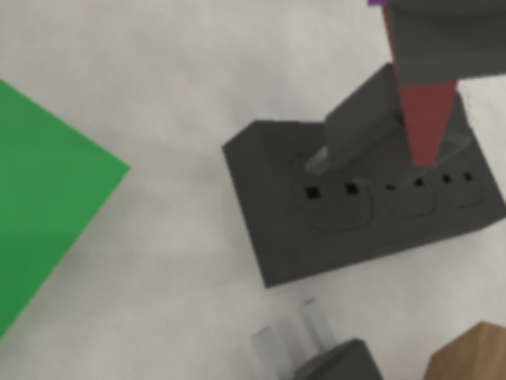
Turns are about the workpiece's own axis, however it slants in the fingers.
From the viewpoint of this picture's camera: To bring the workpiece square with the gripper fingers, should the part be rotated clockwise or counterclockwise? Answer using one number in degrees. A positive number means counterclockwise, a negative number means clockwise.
-0.3
